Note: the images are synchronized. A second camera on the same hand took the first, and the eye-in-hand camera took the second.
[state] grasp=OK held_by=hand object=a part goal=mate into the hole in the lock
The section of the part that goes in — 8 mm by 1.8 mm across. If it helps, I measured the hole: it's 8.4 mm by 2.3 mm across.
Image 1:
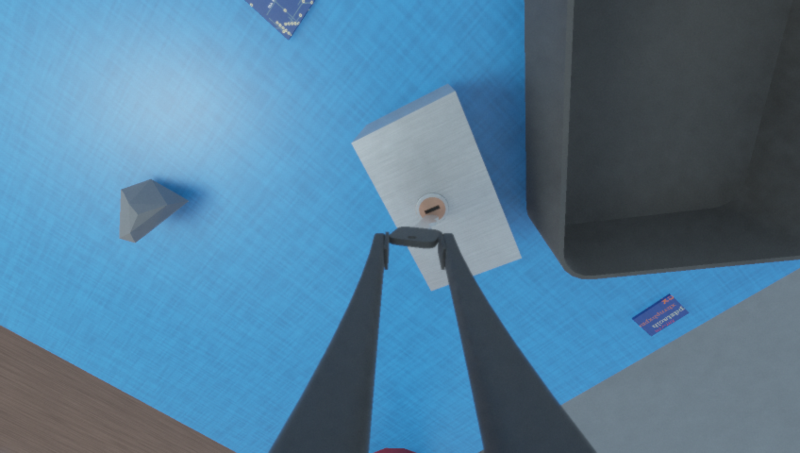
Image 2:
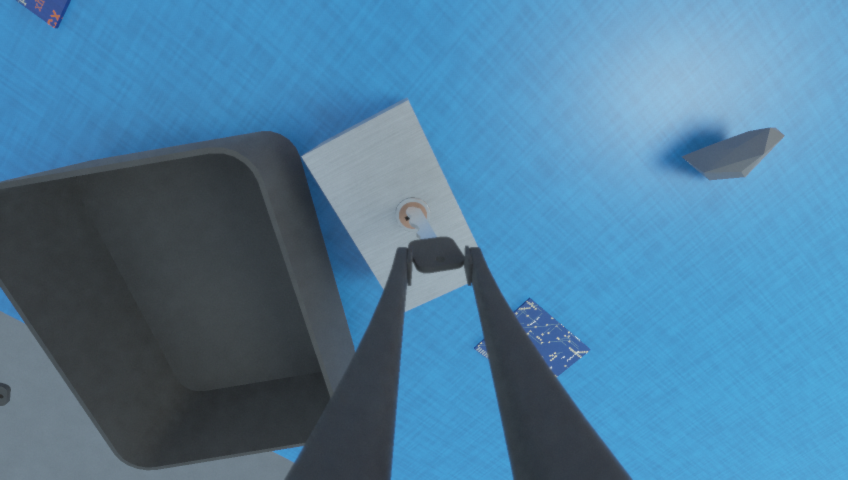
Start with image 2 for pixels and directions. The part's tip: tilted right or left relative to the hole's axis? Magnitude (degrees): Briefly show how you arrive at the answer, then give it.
Tip at [410, 208]
30 mm back along its center line: [428, 241]
If it were straight, that would be at [412, 230]
The difference has a component of 16.0 px right
At about 2.41 px/mm, that's 16.0 / 2.41 = 6.6 mm
Its rear end leans asin(6.6 / 30) = 13° that way, so its tip points left
Final answer: 13 degrees left
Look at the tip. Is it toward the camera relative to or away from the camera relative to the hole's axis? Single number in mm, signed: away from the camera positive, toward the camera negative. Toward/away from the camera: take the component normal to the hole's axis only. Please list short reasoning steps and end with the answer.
Image 2: tip at [410, 208], hole at [413, 215]
Image 1: tip at [433, 216], hole at [432, 209]
Let g be the gap along the axis, d the offset away from image 2's camera, and s the offset to the right in image 2
s ≈ -0.9 mm
In image 2 it looks -3.4 mm out along the axis: 0.32 g + 0.95 d + 0.01 s = -3.4
In image 1 it looks 3.8 mm out along the axis: 0.39 g - 0.92 d - 0.04 s = 3.8
Solving: g = 0.7 mm, d = -3.8 mm
Final answer: -3.8
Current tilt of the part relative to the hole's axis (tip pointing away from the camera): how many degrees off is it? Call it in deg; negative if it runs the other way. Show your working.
Tip at [410, 208]
30 mm back along its center line: [428, 241]
If it were straight, that would be at [412, 230]
The difference has a component of 13.0 px away from the camera
At about 2.24 px/mm, that's 13.0 / 2.24 = 5.8 mm
Its rear end leans asin(5.8 / 30) = 11° that way, so its tip points toward the camera
Final answer: -11
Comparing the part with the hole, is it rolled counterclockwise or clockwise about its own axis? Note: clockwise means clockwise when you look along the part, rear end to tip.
clockwise
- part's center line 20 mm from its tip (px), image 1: [425, 225]
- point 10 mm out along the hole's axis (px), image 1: [432, 217]
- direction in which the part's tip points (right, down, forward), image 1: [0.28, -0.24, 0.93]
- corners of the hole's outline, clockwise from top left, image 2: [404, 217], [419, 209], [421, 213], [406, 221]
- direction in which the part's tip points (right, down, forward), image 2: [-0.28, -0.52, 0.80]
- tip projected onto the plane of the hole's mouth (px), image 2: [410, 208]
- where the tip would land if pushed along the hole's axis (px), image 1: [433, 216]
